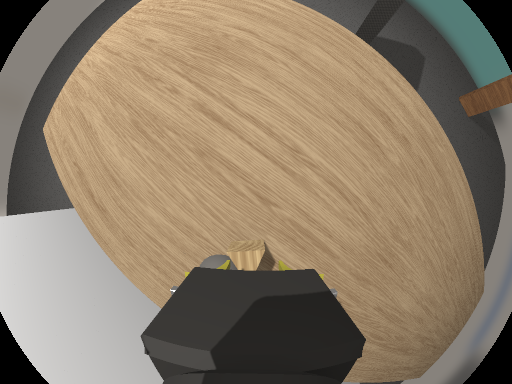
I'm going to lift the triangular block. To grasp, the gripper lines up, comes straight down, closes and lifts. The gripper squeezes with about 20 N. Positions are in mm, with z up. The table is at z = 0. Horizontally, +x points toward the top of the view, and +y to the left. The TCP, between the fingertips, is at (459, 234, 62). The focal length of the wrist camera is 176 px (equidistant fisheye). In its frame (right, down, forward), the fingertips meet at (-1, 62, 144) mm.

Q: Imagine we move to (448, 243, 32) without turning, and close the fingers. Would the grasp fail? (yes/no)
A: no

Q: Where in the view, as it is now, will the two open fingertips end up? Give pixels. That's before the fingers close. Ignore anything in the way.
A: (226, 260) and (265, 262)

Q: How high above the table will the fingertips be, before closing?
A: 32 mm

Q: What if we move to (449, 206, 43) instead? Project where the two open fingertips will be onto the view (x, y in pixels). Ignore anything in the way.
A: (262, 265) and (303, 264)

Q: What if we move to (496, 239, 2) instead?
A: (232, 212) and (268, 213)

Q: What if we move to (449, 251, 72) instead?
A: (209, 277) and (259, 280)

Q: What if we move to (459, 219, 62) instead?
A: (247, 263) and (294, 262)
